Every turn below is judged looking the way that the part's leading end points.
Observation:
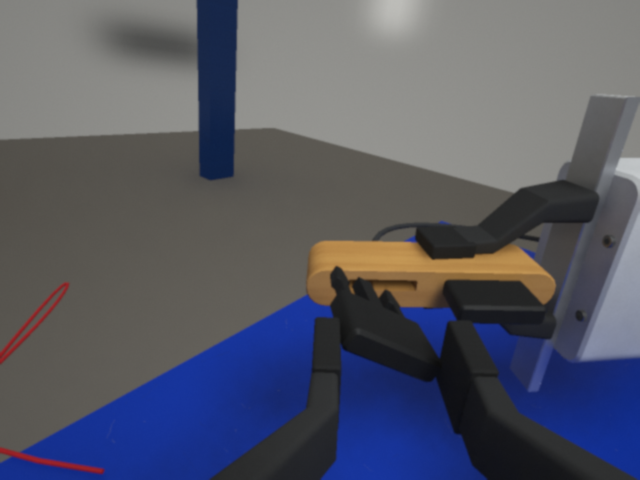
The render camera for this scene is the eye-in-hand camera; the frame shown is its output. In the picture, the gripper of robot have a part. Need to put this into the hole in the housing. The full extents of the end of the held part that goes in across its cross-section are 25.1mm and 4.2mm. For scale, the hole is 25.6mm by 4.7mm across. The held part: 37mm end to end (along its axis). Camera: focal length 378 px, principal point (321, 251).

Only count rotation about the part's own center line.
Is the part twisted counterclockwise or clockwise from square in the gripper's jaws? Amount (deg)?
Clockwise, 30 degrees
